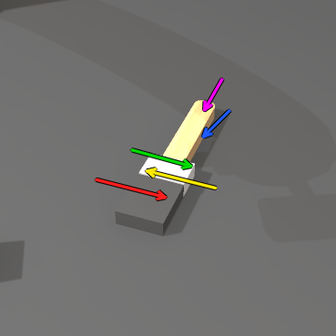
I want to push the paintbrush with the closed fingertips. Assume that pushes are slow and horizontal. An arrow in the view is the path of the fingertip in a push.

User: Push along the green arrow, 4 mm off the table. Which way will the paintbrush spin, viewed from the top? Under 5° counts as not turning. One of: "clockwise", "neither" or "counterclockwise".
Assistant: clockwise
